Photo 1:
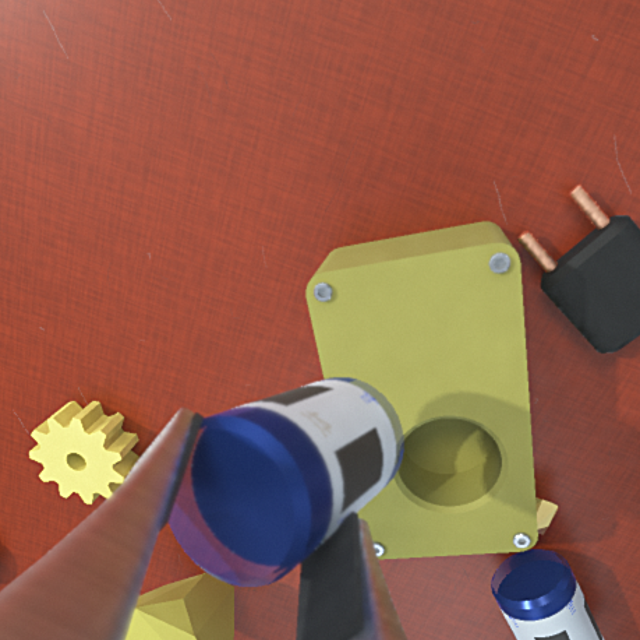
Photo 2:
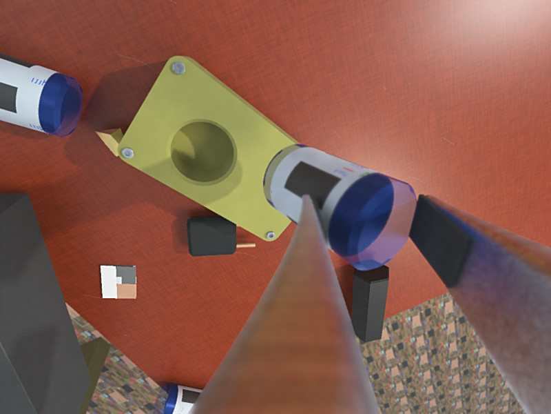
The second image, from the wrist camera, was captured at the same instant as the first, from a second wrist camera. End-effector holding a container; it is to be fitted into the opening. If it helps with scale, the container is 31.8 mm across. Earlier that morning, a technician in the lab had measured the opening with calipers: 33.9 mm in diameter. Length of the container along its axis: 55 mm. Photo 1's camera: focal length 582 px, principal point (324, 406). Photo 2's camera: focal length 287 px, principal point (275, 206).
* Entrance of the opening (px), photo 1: (448, 466)
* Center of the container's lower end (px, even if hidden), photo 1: (347, 436)
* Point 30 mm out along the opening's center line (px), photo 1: (452, 523)
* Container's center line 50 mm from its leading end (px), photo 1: (240, 497)
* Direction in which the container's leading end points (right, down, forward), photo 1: [0.43, -0.18, 0.89]
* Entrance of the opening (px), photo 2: (202, 154)
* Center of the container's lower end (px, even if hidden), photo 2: (290, 177)
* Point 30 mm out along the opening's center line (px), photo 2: (200, 173)
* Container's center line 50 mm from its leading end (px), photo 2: (376, 224)
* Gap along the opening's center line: 35 mm
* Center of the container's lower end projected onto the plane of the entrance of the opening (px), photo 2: (276, 154)
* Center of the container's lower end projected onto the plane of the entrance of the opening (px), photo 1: (361, 382)

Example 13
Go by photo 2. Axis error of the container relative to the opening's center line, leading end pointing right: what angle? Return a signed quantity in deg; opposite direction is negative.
-21

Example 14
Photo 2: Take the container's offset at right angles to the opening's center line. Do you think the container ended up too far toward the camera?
No

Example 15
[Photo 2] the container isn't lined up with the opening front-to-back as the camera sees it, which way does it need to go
forward, toward the camera

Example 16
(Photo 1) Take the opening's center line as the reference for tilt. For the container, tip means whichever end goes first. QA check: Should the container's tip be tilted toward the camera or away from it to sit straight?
The tip should be tilted 14° toward the camera.
